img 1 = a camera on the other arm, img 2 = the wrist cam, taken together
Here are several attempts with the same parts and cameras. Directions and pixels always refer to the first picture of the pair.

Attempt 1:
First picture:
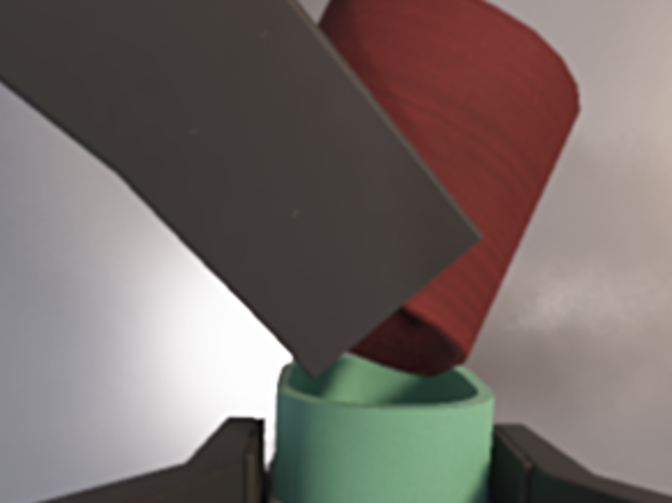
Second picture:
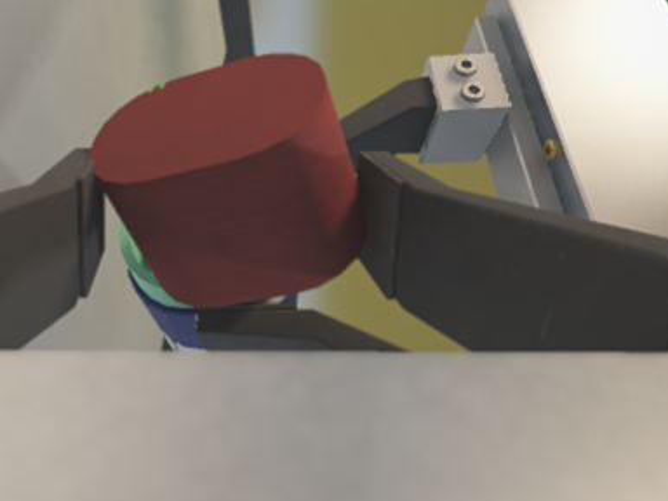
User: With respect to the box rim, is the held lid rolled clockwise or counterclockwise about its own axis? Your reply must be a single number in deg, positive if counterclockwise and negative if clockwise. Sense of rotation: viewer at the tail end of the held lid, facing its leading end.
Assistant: 0
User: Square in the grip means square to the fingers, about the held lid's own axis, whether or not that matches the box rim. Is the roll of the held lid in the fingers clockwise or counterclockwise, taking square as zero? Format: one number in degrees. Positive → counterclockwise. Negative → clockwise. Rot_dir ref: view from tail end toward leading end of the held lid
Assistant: -7
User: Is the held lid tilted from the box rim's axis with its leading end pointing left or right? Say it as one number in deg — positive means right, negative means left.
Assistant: -23

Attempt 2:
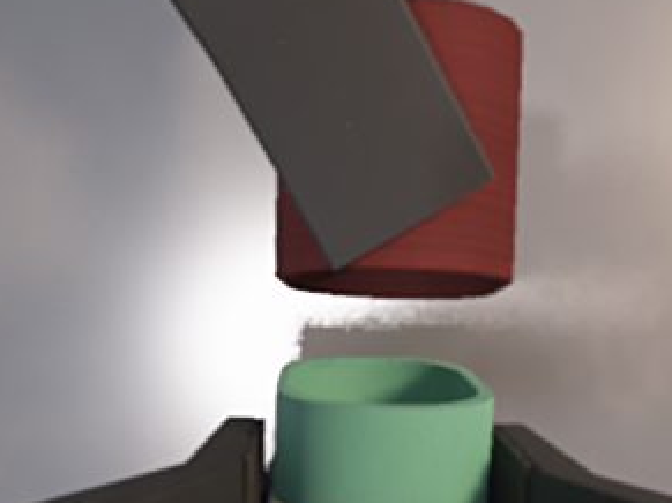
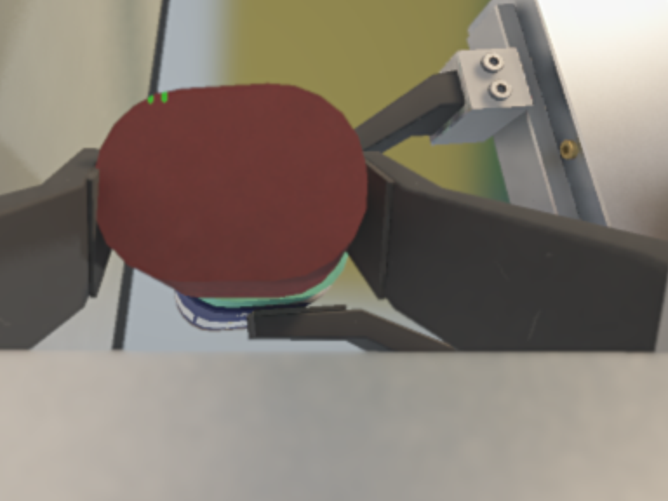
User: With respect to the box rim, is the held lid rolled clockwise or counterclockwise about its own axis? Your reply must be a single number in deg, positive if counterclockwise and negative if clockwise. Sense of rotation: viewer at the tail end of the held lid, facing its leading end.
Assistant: -4
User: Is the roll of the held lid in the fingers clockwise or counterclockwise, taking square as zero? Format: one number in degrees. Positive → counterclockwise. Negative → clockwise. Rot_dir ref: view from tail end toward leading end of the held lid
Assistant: 0
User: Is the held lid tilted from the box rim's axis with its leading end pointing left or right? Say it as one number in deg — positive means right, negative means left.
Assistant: 1

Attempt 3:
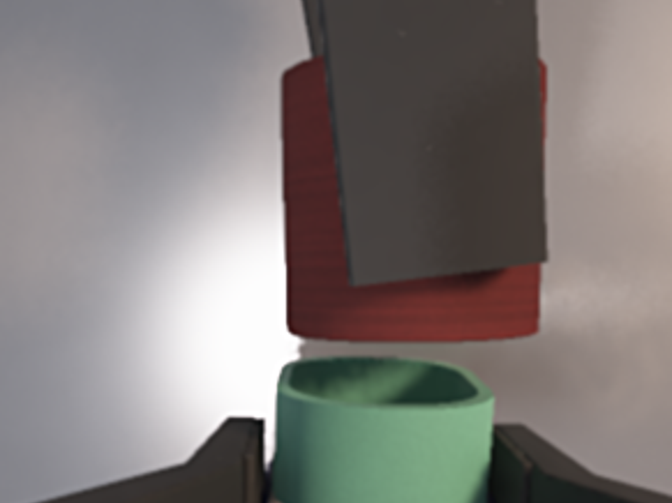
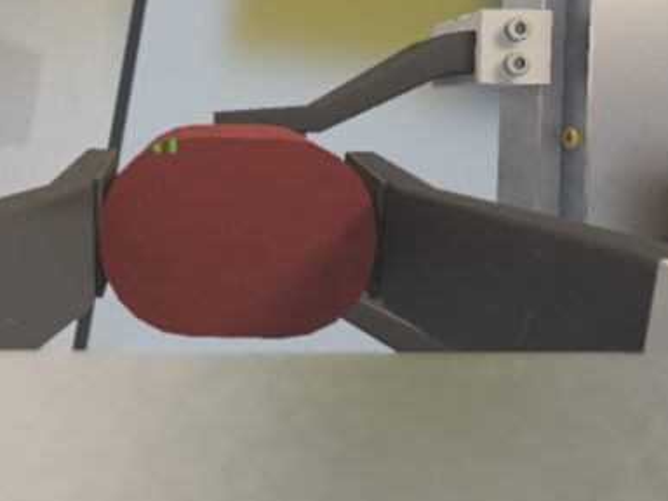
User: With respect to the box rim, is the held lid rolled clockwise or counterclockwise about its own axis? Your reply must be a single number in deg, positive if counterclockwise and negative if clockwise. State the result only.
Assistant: 0
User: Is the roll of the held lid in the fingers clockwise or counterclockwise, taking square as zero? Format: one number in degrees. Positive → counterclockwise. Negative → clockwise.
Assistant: 0
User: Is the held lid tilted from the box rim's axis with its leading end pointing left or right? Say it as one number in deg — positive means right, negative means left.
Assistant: 3
